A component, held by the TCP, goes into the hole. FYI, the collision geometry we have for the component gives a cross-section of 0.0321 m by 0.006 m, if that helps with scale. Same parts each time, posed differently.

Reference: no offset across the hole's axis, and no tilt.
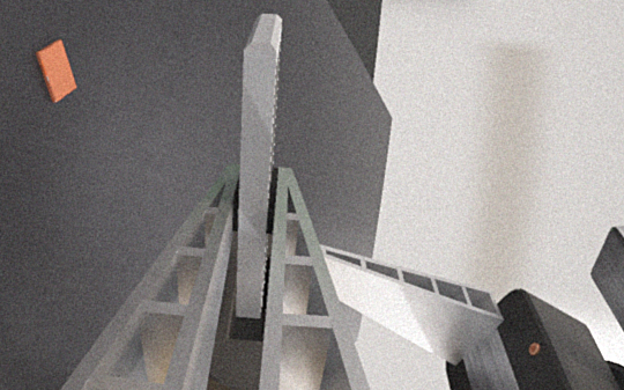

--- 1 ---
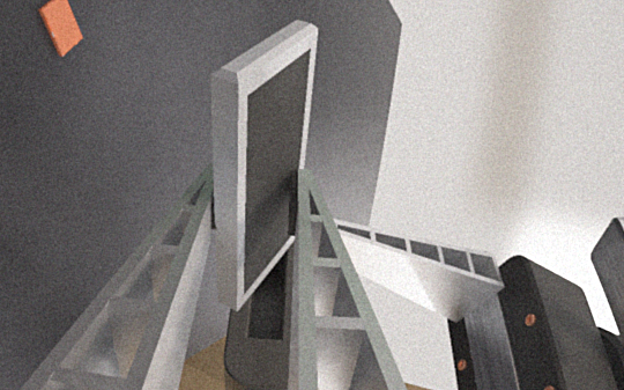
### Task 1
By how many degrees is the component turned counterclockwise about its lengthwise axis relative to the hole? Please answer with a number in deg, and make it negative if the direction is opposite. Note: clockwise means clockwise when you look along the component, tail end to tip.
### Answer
-27
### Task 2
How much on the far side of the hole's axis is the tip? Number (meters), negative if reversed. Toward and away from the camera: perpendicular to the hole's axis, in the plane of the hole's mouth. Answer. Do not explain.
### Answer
-0.0016
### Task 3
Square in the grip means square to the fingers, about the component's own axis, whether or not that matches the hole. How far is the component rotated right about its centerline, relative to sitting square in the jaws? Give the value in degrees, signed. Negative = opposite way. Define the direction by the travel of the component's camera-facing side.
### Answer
-27
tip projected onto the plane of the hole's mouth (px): (258, 290)
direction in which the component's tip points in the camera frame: [-0.03, 0.77, 0.63]
